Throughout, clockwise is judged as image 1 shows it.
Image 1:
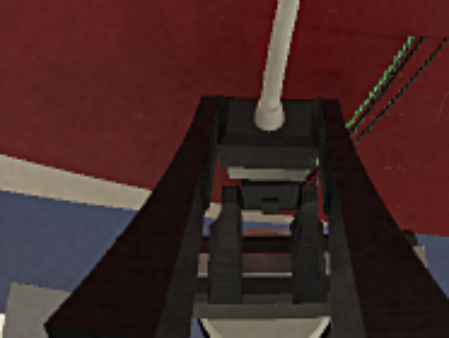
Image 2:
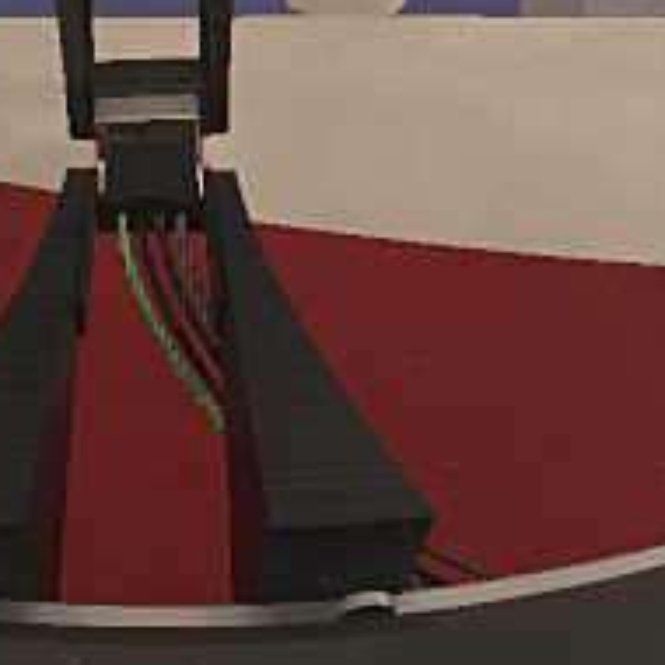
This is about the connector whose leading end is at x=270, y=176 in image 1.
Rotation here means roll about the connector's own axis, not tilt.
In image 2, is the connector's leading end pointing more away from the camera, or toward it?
away
